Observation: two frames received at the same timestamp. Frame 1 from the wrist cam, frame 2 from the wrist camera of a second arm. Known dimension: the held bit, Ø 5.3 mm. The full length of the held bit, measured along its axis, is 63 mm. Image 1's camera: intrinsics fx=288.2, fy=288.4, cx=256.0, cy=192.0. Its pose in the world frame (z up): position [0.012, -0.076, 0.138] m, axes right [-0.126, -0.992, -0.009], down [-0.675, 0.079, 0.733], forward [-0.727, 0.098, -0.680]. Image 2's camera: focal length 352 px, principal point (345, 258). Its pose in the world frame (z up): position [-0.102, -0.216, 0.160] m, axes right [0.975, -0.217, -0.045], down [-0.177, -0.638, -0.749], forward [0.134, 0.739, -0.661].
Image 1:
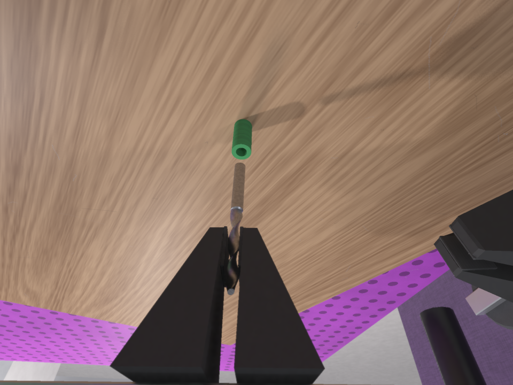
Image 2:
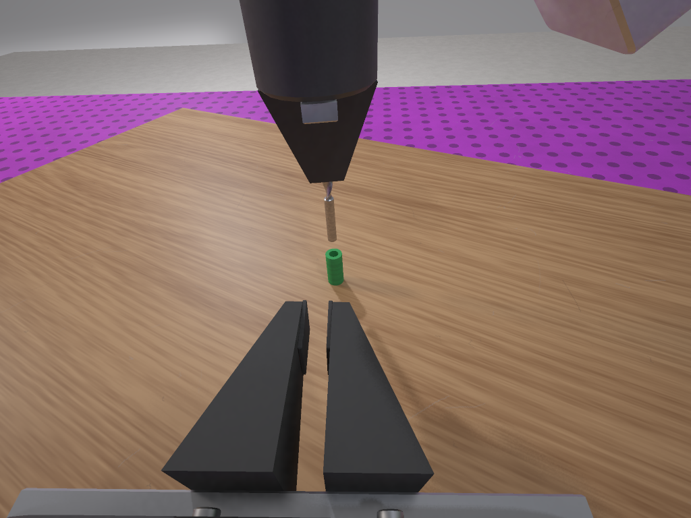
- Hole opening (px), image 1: (241, 152)
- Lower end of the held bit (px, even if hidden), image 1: (240, 165)
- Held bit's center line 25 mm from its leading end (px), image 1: (237, 205)
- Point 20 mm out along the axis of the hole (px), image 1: (239, 179)
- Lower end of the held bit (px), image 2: (332, 239)
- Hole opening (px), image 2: (333, 253)
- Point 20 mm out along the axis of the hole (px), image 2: (331, 227)
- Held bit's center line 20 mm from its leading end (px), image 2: (329, 211)
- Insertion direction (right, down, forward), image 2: [0.05, 0.75, 0.66]
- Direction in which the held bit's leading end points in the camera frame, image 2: [0.04, 0.75, 0.66]
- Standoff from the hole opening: 10.5 mm
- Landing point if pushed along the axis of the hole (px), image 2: (333, 253)
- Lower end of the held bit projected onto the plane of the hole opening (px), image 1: (241, 152)
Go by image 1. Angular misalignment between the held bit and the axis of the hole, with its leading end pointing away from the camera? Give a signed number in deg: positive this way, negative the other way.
0
